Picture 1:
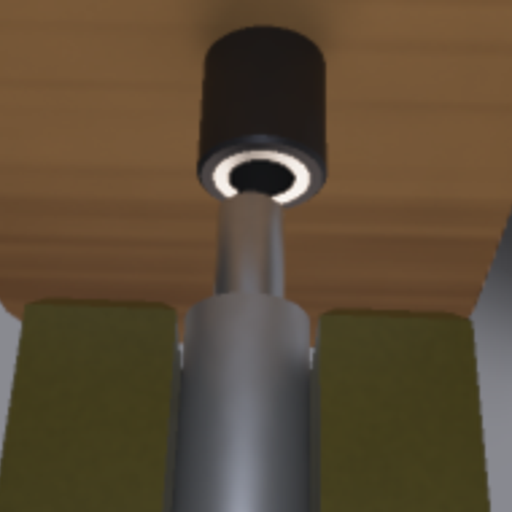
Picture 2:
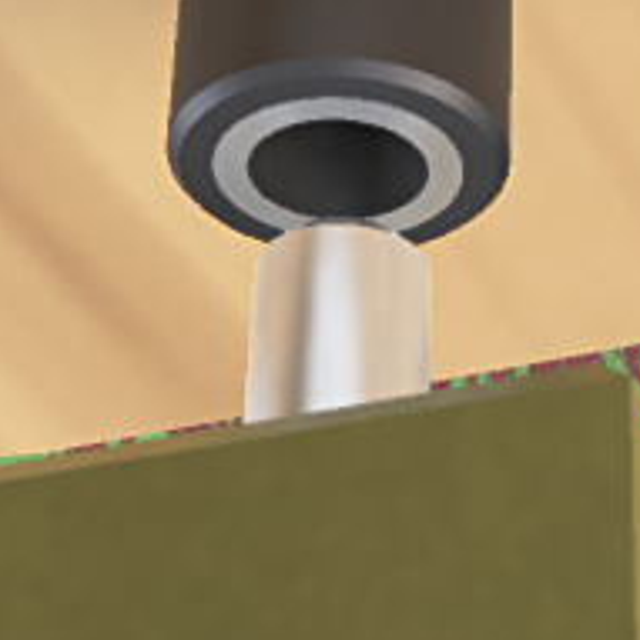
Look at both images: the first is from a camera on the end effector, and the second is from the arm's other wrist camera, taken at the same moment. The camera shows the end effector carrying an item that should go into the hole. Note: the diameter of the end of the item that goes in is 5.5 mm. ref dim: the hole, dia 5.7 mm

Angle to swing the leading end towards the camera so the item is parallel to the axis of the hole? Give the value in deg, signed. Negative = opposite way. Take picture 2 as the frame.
0
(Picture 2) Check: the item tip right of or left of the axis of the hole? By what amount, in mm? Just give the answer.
0.3 mm right
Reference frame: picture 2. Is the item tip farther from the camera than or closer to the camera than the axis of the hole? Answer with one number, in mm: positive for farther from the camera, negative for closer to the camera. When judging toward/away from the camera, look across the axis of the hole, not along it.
0.7
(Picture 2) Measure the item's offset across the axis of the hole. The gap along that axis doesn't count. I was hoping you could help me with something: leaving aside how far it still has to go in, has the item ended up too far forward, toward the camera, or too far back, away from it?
back
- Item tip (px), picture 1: x=251, y=203
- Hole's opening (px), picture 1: x=261, y=178
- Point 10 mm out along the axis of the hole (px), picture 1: x=258, y=283
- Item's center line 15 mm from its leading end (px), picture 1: x=245, y=371
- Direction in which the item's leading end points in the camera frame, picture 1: [0.04, -0.83, 0.55]
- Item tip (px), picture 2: x=344, y=249
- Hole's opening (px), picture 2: x=337, y=169
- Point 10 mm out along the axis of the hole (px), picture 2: x=324, y=448
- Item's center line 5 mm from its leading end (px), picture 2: x=337, y=388
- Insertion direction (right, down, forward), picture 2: [0.04, -0.84, 0.54]
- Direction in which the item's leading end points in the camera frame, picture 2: [0.05, -0.84, 0.54]
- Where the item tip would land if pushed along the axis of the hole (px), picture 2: x=347, y=182
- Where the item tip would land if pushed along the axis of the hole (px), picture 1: x=252, y=178
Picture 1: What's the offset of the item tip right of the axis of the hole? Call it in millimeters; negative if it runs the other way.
-0.8
